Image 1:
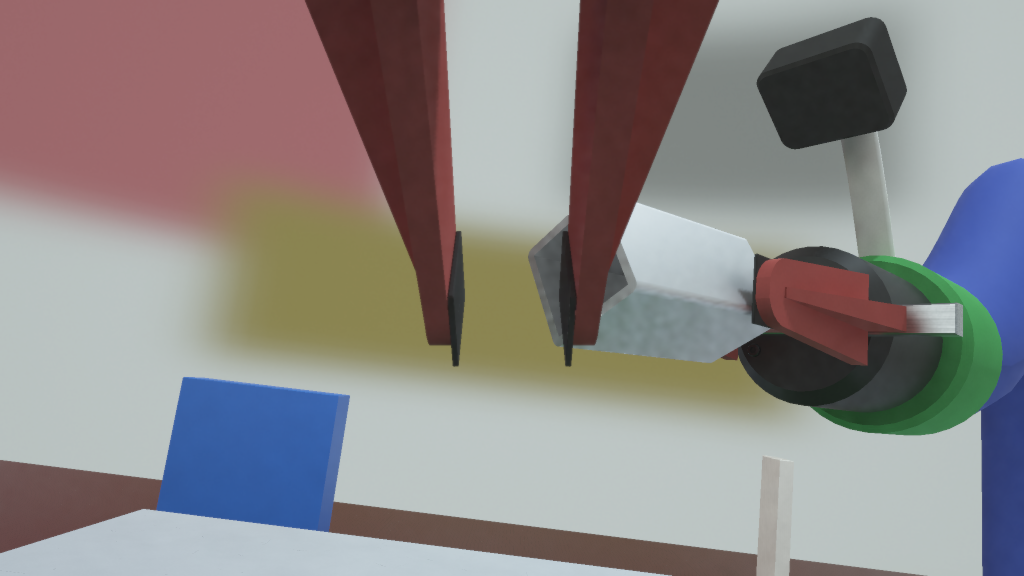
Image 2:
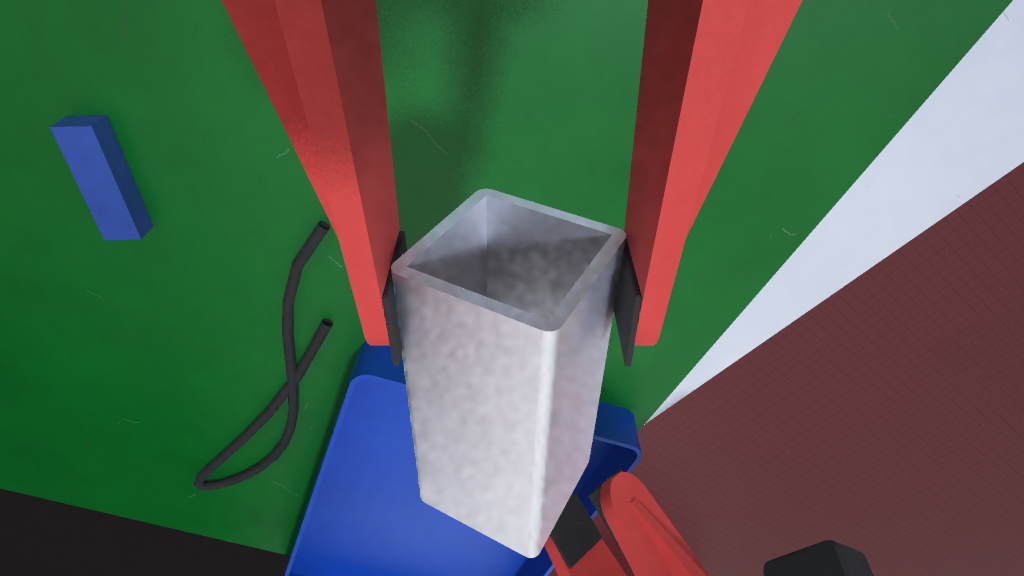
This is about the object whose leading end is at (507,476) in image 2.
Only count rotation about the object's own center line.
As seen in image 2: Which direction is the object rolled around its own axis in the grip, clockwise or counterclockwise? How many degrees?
29° clockwise

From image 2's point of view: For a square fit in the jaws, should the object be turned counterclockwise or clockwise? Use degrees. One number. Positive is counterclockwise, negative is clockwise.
29

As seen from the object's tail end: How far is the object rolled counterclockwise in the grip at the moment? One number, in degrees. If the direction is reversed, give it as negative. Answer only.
-29

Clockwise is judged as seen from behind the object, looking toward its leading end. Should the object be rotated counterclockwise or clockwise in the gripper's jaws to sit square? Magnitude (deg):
29° counterclockwise
